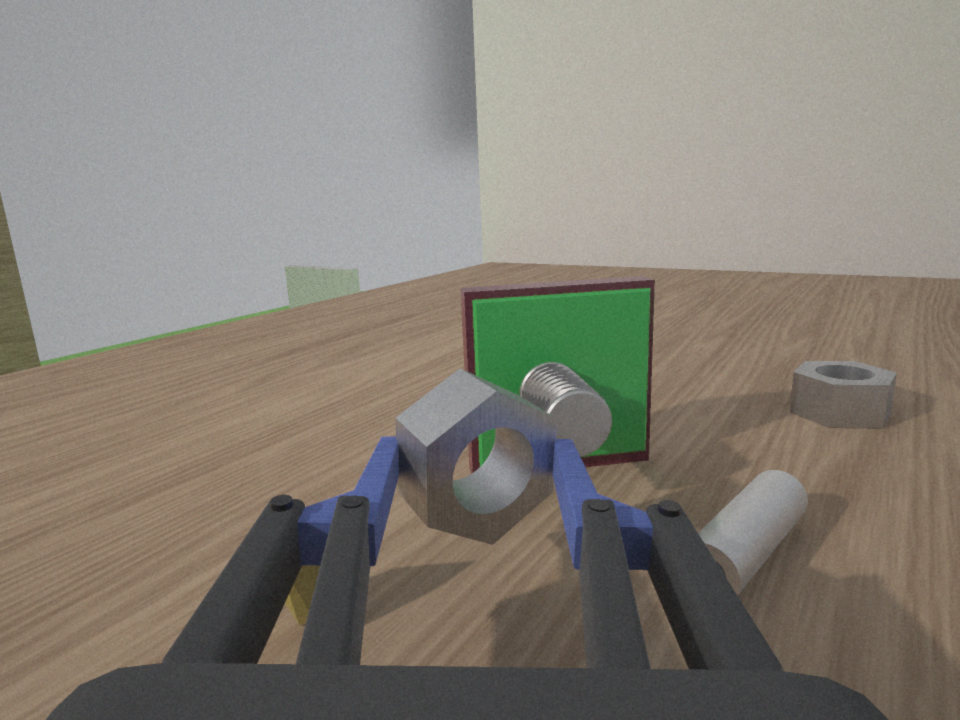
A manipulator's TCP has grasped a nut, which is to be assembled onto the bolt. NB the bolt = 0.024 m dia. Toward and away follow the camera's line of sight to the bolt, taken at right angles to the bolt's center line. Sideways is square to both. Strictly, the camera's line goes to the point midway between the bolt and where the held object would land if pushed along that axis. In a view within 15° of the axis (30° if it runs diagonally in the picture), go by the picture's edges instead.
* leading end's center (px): [458, 441]
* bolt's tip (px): [578, 425]
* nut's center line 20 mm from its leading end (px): [493, 470]
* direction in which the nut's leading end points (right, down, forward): [-0.48, -0.27, 0.83]
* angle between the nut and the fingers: 29°
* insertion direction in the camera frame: [-0.15, -0.26, 0.95]
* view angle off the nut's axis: 36°
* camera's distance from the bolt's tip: 21.1 cm
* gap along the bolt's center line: 17.8 mm
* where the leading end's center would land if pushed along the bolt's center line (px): [451, 419]
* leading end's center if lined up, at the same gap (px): [596, 446]
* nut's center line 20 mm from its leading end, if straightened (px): [468, 471]
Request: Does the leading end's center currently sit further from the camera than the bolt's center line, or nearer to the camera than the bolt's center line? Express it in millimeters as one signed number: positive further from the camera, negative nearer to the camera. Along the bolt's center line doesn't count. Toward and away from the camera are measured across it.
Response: -24.0
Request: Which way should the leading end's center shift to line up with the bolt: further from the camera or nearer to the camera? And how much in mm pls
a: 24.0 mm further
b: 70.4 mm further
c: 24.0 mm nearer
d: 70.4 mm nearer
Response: a
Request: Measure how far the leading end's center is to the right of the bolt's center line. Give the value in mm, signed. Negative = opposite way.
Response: -33.8
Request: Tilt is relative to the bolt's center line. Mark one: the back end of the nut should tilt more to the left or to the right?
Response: left
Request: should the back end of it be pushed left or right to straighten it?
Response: left
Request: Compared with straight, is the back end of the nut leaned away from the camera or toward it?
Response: Away from the camera
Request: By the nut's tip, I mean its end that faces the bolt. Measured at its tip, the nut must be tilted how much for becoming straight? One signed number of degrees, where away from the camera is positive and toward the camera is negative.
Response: +13°
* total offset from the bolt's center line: 41.4 mm
